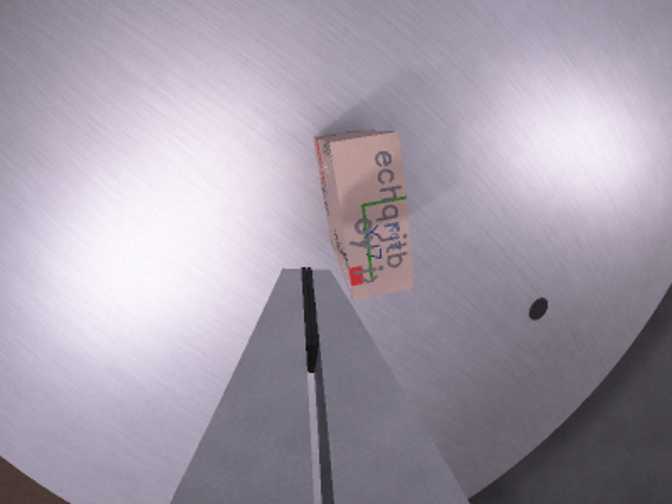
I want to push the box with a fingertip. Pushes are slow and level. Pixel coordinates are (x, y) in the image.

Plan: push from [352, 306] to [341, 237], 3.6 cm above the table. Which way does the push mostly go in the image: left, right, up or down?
up

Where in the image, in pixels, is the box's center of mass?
[357, 201]

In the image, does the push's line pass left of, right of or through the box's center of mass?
Left of it

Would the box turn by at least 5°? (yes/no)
yes
